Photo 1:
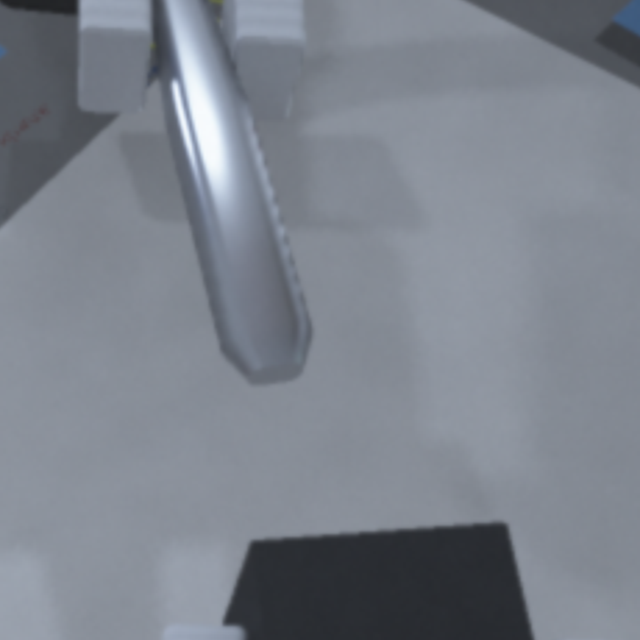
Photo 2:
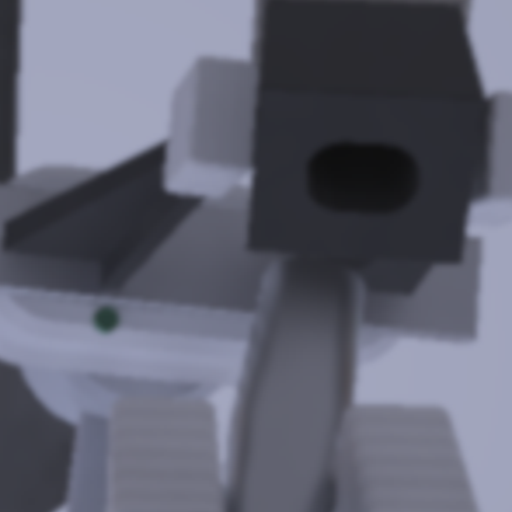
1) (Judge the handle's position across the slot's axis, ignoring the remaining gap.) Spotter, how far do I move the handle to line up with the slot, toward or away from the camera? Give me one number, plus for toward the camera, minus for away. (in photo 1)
-2.8 mm

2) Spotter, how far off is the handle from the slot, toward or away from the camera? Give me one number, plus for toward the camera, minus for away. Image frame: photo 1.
+2.8 mm

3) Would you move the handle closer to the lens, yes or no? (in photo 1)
No

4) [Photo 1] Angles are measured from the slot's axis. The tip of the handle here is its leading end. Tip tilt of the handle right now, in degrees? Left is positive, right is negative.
-4°

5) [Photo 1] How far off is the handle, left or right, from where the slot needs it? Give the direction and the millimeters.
4.5 mm left

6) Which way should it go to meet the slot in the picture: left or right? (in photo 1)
Right
